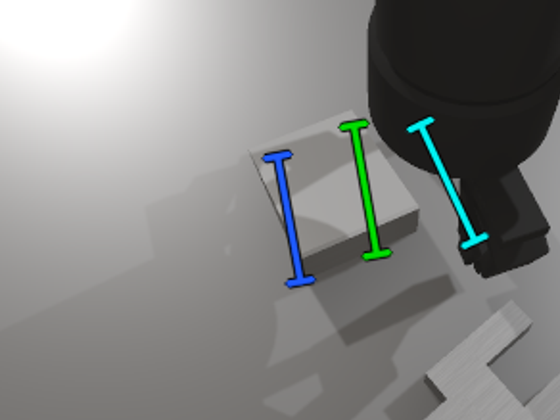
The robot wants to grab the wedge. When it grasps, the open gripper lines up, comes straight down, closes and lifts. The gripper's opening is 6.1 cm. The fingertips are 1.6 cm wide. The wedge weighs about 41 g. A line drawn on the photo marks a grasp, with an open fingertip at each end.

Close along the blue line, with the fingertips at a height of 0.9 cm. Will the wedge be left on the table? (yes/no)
yes
